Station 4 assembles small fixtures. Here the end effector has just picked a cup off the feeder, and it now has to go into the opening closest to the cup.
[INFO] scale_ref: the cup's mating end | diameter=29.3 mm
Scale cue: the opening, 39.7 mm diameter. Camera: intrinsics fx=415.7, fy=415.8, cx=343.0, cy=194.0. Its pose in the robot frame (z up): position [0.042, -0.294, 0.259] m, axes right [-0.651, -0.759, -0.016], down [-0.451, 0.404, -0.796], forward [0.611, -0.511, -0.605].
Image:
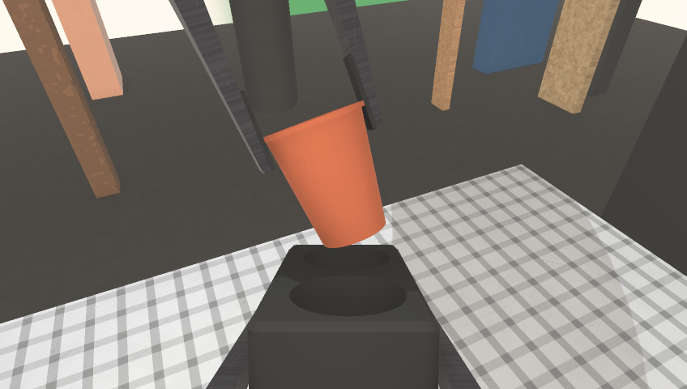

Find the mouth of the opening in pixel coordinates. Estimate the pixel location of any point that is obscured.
(347, 257)
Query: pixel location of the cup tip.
(354, 232)
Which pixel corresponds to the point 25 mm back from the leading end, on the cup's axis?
(334, 179)
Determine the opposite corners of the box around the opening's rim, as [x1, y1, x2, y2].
[303, 246, 391, 269]
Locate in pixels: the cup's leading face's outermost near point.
(355, 243)
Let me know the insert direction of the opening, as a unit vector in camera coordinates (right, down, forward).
[0.00, 0.99, 0.11]
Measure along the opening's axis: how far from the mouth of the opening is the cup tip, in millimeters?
12.0 mm
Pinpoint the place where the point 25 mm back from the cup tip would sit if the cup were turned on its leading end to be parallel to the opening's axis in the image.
(354, 175)
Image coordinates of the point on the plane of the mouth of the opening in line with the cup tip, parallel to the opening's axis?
(354, 259)
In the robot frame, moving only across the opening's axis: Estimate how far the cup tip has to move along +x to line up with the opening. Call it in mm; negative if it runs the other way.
4.4
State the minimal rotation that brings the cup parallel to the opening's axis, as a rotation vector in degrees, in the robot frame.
[17, -6, -10]
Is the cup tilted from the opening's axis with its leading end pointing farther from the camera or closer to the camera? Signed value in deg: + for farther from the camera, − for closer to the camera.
7
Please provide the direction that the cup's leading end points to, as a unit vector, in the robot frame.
[-0.51, 0.01, -0.86]
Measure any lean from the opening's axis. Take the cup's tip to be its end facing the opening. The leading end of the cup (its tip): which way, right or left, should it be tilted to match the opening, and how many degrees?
Left, 20°
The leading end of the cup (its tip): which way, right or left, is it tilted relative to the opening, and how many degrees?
Right, 20°
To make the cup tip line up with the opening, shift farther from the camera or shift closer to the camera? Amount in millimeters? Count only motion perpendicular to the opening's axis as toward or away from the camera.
3.5 mm farther
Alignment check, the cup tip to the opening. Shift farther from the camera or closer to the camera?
Farther
